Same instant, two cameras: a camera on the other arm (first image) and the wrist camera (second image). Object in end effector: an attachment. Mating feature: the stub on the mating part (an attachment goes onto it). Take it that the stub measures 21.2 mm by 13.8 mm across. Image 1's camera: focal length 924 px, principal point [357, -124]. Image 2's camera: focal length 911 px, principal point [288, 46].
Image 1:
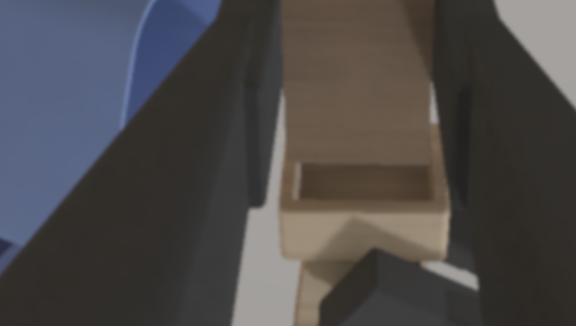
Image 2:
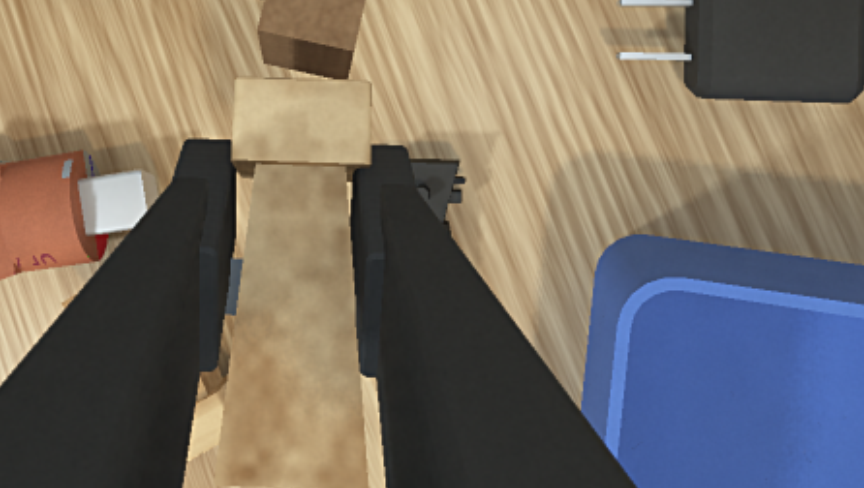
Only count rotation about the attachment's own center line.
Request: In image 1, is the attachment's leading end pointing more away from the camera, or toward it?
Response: Toward
